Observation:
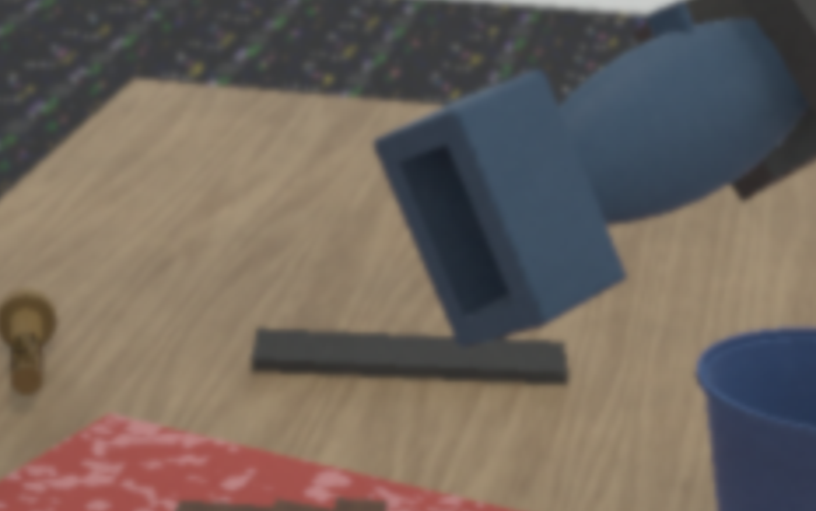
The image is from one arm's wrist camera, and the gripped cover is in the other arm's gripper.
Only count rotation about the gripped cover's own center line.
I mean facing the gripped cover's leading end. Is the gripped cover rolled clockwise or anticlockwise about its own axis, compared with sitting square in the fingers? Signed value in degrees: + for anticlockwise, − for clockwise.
-15
